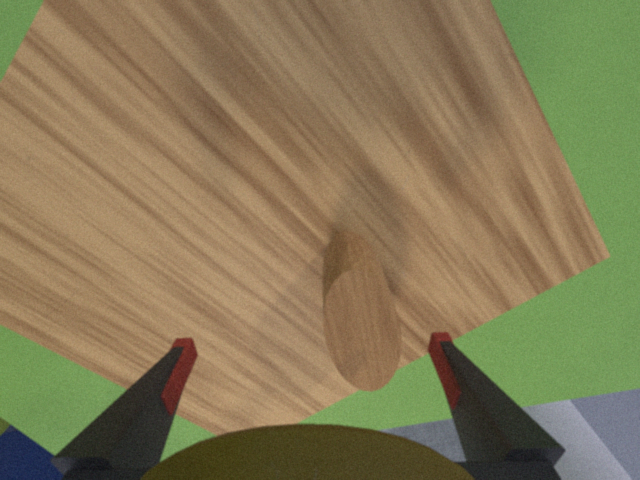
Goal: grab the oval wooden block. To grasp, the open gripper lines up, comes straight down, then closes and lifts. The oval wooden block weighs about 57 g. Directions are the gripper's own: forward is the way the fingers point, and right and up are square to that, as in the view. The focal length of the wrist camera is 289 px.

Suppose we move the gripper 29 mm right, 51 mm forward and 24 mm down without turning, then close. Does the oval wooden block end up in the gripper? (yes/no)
yes

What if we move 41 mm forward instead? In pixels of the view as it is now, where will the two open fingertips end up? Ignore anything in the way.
(224, 284) and (402, 280)

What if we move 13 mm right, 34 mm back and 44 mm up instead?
(157, 330) and (565, 321)

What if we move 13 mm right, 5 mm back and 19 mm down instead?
(232, 385) and (456, 380)

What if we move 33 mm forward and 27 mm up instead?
(209, 248) and (413, 243)

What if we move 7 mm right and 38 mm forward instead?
(235, 287) and (417, 283)
